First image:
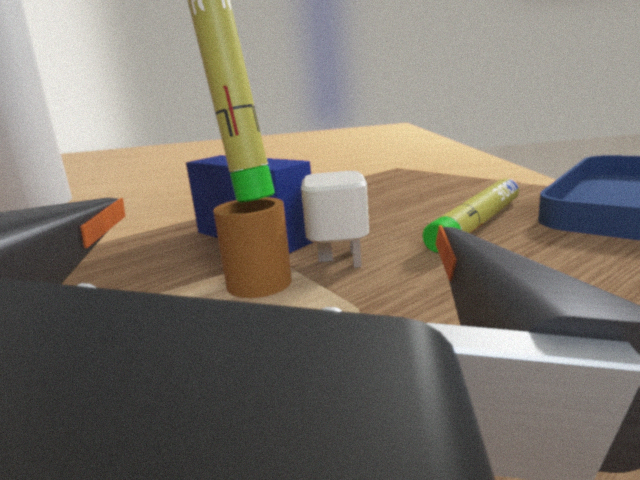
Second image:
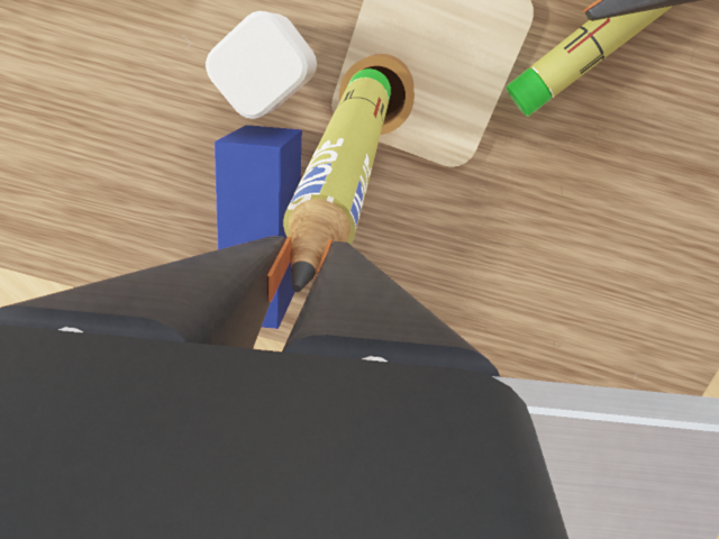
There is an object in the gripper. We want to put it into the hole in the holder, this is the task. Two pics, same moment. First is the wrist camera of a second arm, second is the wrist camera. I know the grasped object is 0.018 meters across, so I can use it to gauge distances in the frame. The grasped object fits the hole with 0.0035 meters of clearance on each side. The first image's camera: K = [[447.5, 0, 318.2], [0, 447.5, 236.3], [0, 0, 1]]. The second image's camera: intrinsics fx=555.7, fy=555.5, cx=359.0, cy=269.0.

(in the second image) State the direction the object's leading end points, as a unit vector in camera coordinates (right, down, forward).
[0.12, -0.55, 0.83]
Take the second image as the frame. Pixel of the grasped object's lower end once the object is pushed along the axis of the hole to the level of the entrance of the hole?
(370, 89)
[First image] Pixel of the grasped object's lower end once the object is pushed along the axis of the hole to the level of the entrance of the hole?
(257, 205)
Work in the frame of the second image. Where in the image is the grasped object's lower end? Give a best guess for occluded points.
(369, 90)
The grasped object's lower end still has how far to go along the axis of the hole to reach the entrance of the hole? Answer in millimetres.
3 mm
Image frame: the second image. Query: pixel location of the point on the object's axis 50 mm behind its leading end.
(354, 131)
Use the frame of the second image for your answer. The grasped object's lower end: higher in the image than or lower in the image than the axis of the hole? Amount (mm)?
Higher, 3 mm
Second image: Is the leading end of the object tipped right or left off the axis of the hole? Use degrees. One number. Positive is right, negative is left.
2
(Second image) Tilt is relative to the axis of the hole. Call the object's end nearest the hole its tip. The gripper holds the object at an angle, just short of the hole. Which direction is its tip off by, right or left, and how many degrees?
Right, 2 degrees
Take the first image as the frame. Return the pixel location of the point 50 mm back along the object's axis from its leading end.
(230, 89)
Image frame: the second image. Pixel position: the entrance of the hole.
(376, 96)
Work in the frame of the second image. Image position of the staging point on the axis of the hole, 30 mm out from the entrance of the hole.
(372, 104)
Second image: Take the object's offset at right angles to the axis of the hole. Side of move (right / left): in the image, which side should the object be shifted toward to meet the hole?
Right
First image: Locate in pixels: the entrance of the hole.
(248, 206)
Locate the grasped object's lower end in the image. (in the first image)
(256, 198)
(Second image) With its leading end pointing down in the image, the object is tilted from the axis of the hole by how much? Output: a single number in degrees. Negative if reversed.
-11
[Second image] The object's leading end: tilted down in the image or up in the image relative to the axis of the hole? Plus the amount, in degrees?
Up, 11°
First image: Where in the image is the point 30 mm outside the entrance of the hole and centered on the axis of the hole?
(239, 141)
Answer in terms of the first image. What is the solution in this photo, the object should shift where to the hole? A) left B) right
A
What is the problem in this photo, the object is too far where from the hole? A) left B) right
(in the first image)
B
